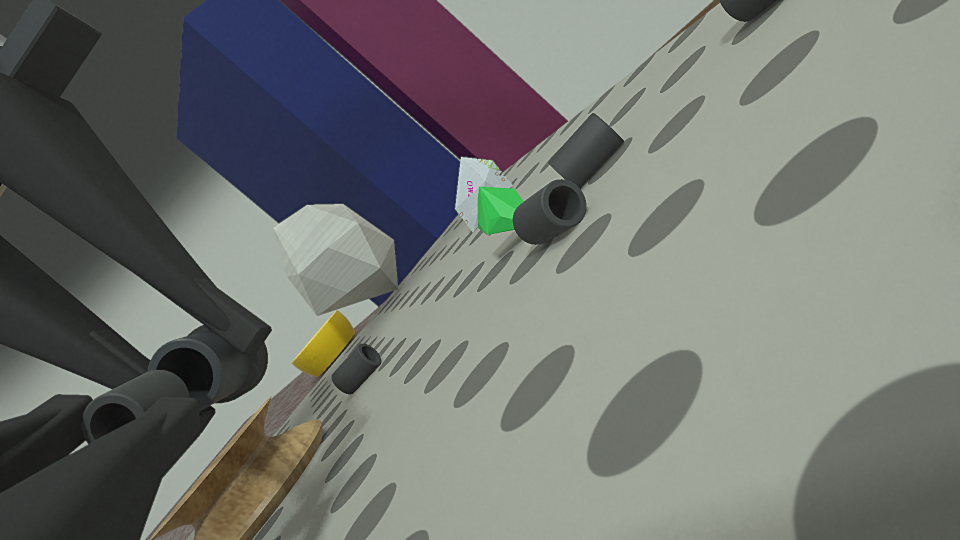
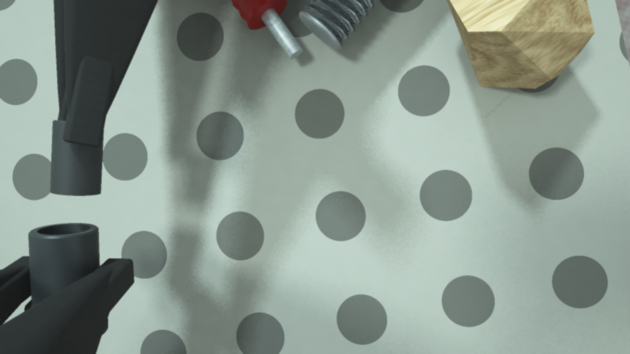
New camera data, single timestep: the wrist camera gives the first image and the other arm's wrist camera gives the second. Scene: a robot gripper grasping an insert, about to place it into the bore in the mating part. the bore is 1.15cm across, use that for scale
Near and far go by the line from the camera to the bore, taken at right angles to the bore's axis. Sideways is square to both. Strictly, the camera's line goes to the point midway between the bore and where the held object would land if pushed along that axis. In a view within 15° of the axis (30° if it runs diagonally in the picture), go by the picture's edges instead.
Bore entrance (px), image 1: [184, 376]
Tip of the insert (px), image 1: [160, 398]
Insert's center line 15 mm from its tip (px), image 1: [119, 423]
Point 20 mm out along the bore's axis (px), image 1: [136, 396]
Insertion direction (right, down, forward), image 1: [0.01, -0.02, 1.00]
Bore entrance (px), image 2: [64, 229]
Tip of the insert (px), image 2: [76, 192]
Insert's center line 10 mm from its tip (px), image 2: [77, 151]
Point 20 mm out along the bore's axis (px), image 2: [61, 146]
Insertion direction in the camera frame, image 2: [-0.02, 0.99, 0.12]
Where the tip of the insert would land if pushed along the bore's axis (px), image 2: [77, 228]
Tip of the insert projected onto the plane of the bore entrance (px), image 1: [180, 390]
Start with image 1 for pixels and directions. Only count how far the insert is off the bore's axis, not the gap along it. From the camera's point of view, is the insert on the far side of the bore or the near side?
The far side
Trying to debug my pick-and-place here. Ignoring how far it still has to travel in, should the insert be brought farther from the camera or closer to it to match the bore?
Closer
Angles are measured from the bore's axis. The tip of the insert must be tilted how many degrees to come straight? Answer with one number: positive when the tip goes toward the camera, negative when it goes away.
-2°
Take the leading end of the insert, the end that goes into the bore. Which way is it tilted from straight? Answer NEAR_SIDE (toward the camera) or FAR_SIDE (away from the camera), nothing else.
NEAR_SIDE
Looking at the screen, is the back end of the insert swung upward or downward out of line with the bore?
downward
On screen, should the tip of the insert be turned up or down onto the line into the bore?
down
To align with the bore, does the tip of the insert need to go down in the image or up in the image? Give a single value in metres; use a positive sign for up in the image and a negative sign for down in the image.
0.0021
